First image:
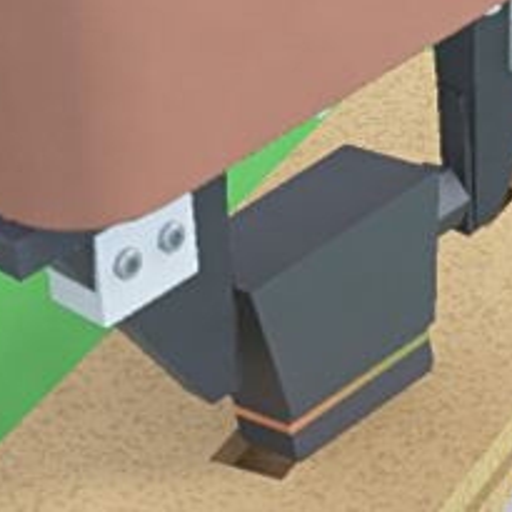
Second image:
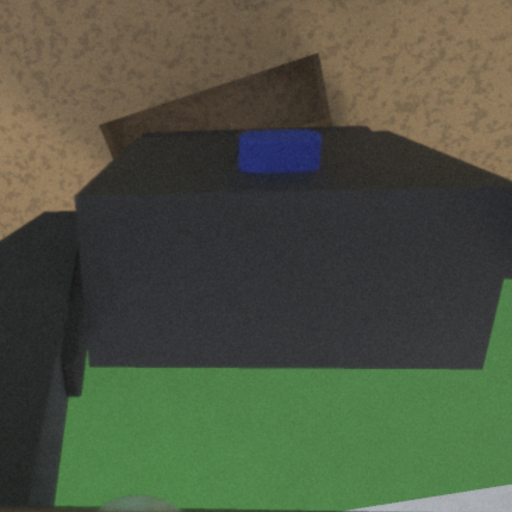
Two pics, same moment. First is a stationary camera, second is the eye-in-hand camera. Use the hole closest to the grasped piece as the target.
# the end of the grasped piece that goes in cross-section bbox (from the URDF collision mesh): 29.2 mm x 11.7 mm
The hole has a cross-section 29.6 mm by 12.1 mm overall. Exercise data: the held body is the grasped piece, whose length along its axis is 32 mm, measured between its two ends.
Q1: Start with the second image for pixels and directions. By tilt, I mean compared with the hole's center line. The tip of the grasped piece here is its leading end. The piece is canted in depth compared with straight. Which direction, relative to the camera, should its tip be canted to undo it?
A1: Toward the camera

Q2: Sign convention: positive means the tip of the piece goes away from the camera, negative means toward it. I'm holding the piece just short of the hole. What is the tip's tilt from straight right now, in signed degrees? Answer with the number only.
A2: 9

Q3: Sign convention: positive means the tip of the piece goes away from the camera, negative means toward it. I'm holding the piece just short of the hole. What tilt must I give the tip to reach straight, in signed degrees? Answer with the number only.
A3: -9

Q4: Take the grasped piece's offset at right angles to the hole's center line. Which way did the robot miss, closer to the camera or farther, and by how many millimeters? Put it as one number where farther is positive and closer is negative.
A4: +6 mm

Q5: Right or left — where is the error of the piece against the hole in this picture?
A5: Right

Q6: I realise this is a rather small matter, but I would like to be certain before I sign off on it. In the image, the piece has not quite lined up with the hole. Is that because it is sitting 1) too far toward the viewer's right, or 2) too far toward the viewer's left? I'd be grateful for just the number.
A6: 1

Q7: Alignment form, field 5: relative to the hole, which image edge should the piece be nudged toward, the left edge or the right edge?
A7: Left edge

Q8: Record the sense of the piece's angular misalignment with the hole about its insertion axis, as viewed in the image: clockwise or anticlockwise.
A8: clockwise

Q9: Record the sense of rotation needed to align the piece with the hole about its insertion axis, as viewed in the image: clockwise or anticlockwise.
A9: anticlockwise

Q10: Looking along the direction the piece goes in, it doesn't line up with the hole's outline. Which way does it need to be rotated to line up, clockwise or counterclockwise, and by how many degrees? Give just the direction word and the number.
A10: counterclockwise 16
